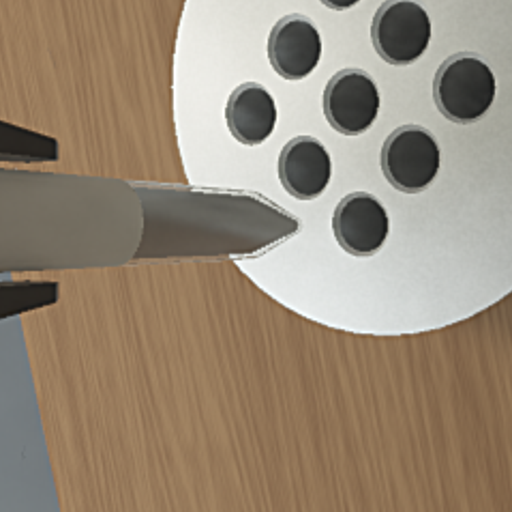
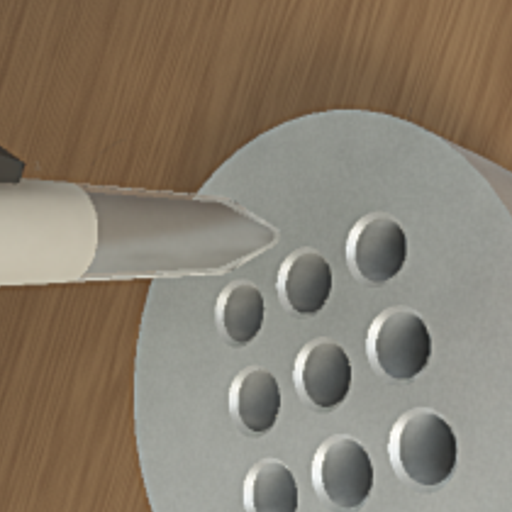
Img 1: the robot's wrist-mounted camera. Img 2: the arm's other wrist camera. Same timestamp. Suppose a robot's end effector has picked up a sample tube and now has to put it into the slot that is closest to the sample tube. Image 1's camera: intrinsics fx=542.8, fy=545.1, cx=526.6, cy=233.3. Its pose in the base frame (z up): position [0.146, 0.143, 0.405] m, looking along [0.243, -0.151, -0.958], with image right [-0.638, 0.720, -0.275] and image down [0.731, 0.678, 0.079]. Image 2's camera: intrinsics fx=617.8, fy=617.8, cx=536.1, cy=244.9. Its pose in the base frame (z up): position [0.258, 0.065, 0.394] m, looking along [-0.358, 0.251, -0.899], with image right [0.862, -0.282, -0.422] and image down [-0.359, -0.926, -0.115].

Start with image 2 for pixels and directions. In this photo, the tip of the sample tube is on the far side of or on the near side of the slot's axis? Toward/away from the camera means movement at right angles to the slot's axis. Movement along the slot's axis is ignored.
far side
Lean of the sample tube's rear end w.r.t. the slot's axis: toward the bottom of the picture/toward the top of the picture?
down
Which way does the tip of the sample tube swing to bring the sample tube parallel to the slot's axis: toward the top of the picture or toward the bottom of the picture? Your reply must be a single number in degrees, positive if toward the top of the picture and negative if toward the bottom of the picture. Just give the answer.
-6.1
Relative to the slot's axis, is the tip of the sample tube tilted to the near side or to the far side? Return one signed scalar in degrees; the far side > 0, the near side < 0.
4.1
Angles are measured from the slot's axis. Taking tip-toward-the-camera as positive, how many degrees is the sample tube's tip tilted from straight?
-4.1 degrees
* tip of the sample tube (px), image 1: [296, 225]
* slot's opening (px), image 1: [360, 224]
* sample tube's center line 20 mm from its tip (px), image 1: [183, 223]
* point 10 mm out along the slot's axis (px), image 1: [330, 227]
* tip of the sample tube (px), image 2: [273, 236]
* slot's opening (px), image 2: [376, 249]
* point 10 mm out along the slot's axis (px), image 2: [336, 242]
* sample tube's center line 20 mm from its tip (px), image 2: [143, 233]
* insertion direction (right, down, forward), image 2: [0.42, 0.11, 0.90]
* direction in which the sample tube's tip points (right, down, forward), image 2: [0.37, 0.00, 0.93]
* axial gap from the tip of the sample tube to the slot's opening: 21 mm
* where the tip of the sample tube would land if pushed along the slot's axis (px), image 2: [367, 251]
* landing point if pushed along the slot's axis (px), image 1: [366, 219]
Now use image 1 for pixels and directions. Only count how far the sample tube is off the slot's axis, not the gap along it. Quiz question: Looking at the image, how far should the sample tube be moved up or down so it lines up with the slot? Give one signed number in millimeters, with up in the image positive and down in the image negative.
-1 mm
